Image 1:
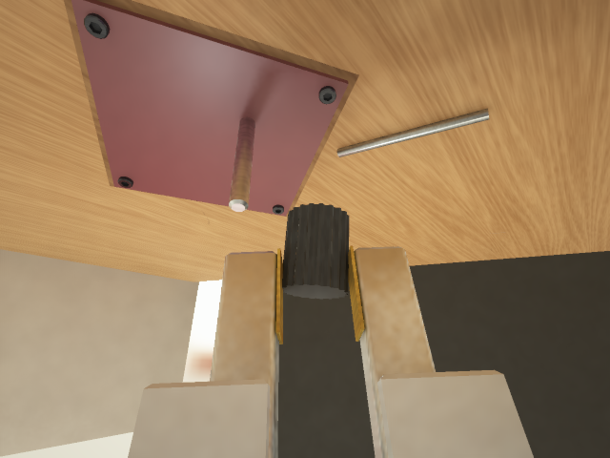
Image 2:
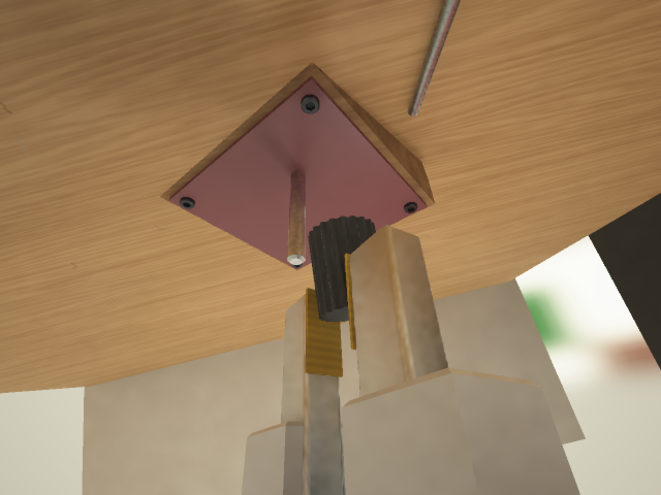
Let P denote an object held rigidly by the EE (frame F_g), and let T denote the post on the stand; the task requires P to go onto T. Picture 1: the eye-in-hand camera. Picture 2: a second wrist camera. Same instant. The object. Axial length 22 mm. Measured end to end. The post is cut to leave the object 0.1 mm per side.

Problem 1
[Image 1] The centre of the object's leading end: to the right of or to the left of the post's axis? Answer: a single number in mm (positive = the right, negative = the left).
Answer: 23.9
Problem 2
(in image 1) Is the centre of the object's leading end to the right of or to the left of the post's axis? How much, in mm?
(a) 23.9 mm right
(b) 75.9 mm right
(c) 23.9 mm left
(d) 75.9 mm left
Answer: a
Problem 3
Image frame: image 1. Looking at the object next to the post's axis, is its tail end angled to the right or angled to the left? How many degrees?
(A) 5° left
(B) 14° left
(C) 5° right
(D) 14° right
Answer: A
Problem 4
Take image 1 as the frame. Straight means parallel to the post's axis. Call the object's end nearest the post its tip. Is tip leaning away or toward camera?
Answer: toward
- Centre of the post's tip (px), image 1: (238, 207)
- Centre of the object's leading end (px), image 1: (318, 217)
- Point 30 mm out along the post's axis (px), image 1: (227, 304)
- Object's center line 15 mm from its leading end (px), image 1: (315, 265)
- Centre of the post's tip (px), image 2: (296, 261)
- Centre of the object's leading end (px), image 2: (341, 232)
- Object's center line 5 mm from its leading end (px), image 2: (344, 248)
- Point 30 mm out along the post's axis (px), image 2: (293, 354)
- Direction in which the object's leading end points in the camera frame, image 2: [-0.15, -0.91, 0.39]
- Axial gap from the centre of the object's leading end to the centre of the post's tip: 3.1 mm
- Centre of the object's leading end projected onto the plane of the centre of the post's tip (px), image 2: (340, 223)
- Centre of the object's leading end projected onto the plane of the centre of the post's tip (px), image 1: (317, 209)
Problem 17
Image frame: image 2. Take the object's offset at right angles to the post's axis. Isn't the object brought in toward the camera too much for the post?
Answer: Yes
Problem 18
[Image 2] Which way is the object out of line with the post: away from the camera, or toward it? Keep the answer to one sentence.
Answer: It is out of line toward the camera.
